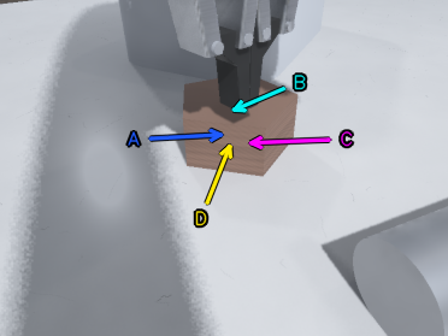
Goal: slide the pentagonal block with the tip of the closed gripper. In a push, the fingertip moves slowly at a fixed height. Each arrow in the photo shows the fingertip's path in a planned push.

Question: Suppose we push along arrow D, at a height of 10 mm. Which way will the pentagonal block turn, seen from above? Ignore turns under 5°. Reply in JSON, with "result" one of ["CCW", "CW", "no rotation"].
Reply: {"result": "no rotation"}
